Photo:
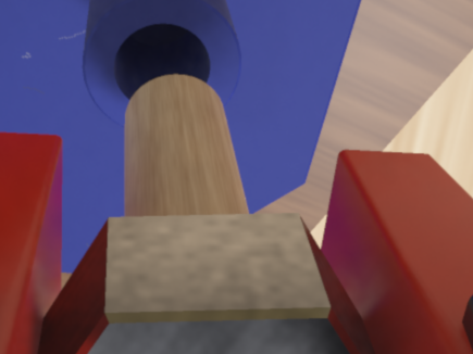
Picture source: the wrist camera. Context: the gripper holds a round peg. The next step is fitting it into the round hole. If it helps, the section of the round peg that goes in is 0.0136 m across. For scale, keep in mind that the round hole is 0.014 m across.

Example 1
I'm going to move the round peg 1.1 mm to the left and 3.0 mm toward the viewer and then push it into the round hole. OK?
Yes. It's already straight, so go ahead.
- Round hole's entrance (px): (162, 68)
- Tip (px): (174, 120)
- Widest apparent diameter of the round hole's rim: 97 px
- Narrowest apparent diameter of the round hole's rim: 87 px
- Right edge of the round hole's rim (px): (210, 63)
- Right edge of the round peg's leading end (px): (224, 115)
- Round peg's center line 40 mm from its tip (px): (199, 330)
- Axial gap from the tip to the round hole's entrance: 10.0 mm
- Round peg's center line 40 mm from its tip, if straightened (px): (197, 339)
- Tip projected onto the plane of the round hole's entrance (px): (171, 86)
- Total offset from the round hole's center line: 3.2 mm
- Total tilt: 2 degrees
